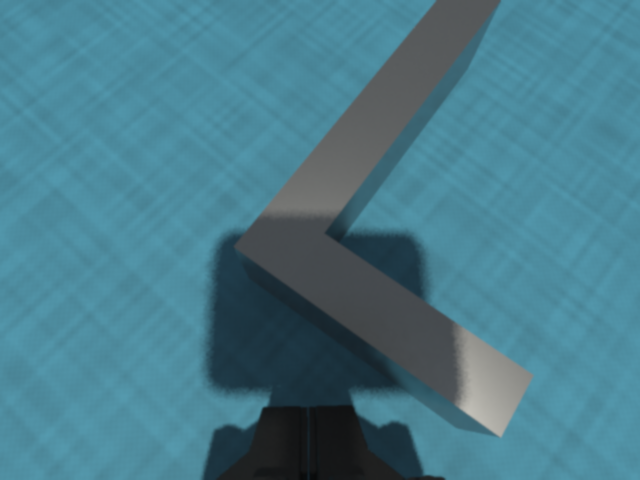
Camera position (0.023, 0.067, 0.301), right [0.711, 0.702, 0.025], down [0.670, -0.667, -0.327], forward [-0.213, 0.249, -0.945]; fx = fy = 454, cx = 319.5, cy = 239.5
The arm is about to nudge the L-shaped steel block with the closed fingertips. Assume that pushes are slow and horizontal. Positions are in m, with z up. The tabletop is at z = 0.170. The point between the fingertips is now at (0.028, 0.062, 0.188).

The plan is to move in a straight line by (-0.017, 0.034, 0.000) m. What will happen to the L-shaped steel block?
It slides along with almost no turn.

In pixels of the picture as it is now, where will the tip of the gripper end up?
(354, 278)

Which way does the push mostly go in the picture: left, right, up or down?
up

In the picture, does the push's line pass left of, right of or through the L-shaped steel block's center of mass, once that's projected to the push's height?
Through it
